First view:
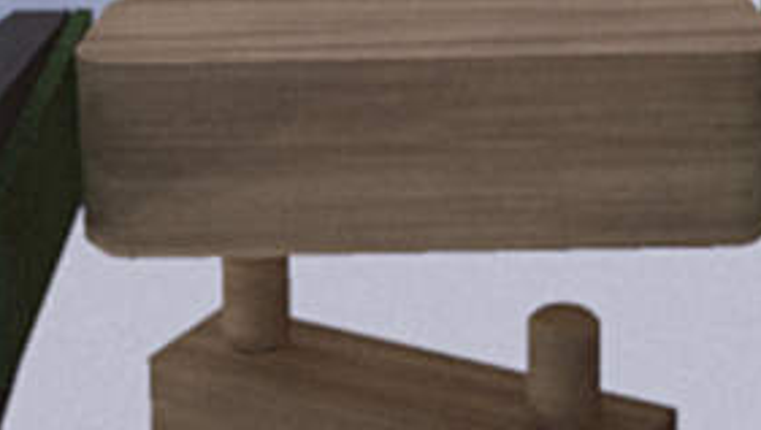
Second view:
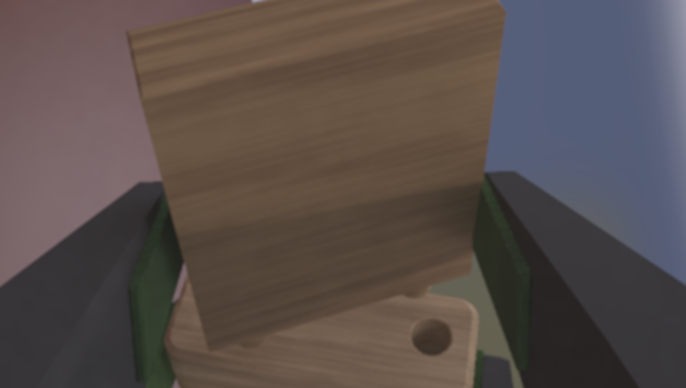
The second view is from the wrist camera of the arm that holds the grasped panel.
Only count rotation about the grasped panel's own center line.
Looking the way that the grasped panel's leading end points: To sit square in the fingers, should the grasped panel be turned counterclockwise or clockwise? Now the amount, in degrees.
15.8 degrees clockwise
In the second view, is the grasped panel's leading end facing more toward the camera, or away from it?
Away
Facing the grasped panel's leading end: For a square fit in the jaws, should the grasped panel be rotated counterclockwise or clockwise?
Counterclockwise
